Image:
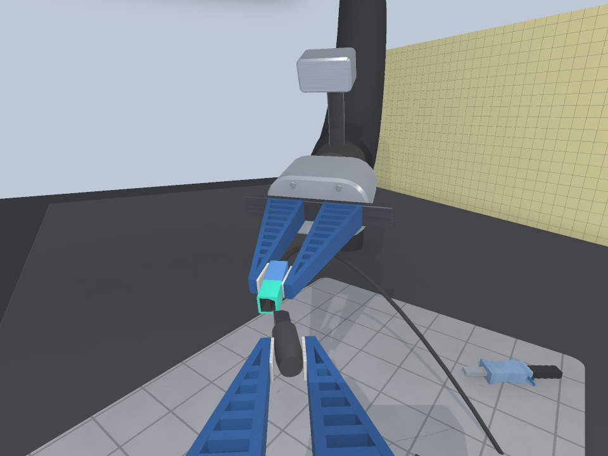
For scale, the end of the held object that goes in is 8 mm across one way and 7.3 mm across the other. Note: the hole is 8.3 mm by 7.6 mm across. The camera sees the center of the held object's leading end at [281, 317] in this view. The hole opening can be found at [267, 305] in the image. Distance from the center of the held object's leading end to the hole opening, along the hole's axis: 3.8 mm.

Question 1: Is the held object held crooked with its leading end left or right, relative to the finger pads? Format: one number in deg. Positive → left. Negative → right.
7
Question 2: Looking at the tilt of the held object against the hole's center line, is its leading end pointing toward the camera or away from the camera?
away
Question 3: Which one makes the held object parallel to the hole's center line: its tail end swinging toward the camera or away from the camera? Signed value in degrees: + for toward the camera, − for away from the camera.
-14
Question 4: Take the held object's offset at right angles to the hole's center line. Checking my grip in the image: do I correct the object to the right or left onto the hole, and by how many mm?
Left, 7.9 mm
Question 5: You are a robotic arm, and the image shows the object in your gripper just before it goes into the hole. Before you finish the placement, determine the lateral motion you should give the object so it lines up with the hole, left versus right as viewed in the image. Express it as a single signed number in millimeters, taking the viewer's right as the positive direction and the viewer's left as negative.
-7.9 mm
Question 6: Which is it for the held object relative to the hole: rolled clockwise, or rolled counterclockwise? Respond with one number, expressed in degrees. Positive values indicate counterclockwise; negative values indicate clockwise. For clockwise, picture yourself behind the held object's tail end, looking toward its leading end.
-1
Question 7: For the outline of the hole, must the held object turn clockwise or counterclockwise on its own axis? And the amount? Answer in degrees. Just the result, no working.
counterclockwise, 1°
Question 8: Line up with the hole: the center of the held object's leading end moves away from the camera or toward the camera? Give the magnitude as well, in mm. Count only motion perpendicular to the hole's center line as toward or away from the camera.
toward, 1.3 mm
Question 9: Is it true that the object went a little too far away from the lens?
Yes
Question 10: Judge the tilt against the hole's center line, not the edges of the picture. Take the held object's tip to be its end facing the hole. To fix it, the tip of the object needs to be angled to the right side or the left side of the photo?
It needs to be angled to the right side.
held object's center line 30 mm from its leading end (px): [289, 358]
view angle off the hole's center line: 43°
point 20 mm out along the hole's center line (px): [257, 335]
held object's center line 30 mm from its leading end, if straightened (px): [267, 368]
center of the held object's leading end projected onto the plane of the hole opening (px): [282, 311]
